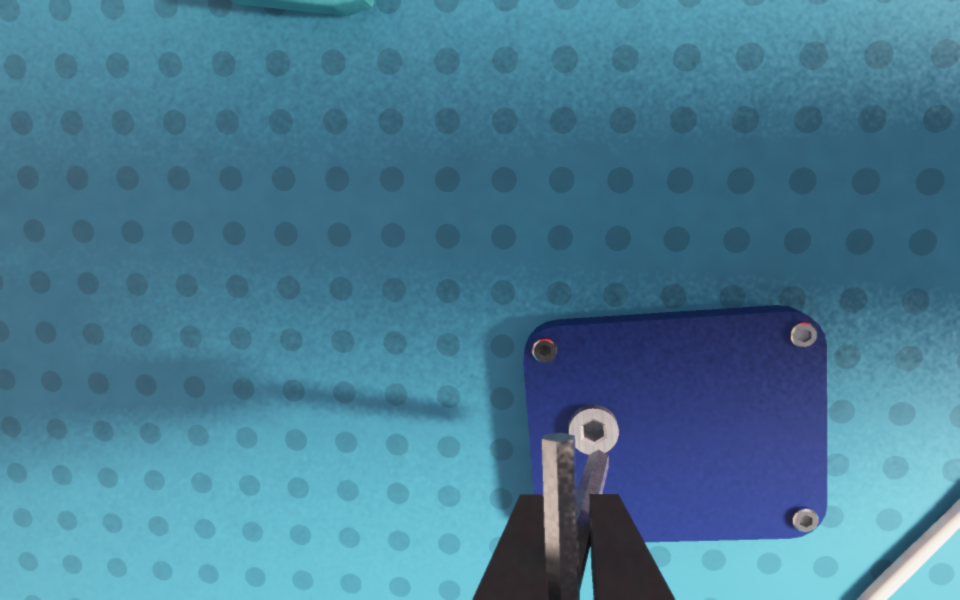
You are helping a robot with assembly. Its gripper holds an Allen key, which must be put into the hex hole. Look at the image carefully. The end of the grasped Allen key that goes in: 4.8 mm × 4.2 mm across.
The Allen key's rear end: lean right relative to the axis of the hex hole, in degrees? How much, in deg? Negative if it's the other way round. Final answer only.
-7
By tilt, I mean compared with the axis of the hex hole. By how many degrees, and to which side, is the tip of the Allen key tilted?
7° to the right
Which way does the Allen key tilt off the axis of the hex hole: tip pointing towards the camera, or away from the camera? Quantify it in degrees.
8° away
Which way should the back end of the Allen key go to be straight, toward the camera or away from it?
Away from the camera, by 8°.
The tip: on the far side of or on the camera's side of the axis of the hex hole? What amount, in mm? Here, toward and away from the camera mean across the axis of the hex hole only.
0.5 mm to the far side
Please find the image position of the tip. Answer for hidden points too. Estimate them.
[599, 459]
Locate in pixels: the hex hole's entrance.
[593, 432]
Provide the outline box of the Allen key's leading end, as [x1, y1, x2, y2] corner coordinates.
[589, 449, 608, 469]
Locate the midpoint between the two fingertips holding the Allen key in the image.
[570, 529]
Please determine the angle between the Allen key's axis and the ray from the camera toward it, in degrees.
17
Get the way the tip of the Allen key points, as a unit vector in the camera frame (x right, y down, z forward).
[0.25, -0.07, 0.97]
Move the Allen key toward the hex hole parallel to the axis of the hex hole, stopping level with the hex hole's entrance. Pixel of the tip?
[595, 434]
